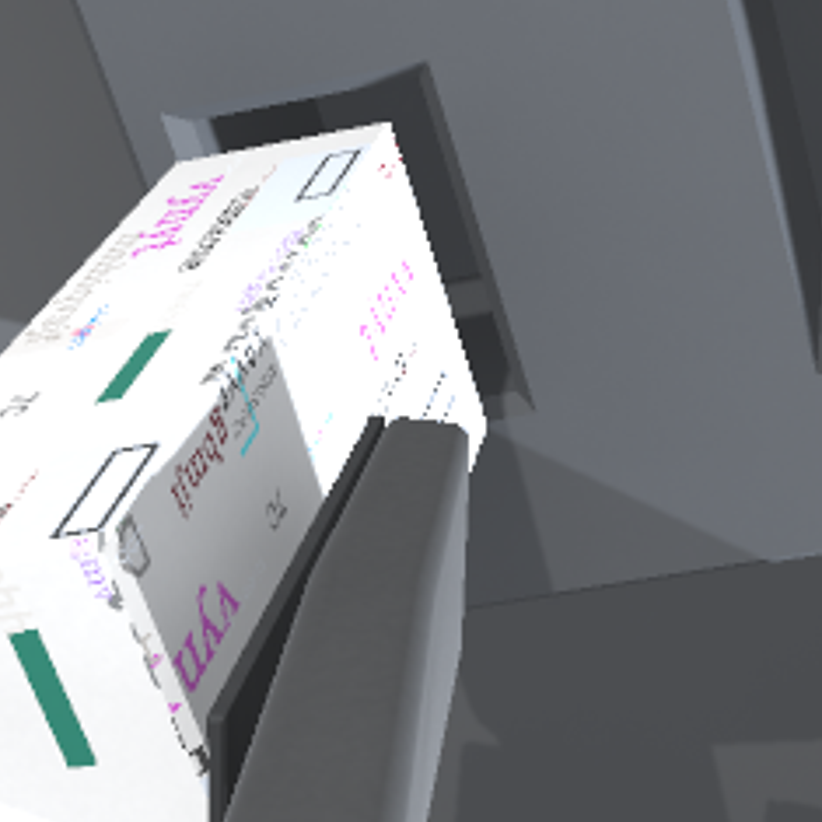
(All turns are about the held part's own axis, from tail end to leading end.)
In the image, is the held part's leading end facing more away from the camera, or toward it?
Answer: away
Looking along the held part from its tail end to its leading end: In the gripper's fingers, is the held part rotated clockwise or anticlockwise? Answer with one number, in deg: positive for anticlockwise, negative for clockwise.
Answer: 18
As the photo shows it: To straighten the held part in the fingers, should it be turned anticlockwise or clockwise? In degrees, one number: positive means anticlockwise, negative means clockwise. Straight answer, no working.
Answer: -18
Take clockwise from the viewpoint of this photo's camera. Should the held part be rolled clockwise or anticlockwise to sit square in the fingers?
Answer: clockwise
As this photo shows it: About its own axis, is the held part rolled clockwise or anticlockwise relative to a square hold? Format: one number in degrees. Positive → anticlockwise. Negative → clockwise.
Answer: 18
